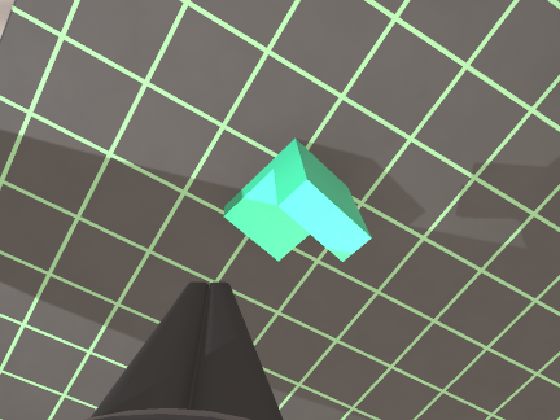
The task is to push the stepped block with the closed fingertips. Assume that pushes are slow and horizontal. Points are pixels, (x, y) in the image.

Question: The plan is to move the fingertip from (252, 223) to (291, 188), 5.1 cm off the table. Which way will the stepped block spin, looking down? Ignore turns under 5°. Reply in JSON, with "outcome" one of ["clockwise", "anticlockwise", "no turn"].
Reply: {"outcome": "clockwise"}
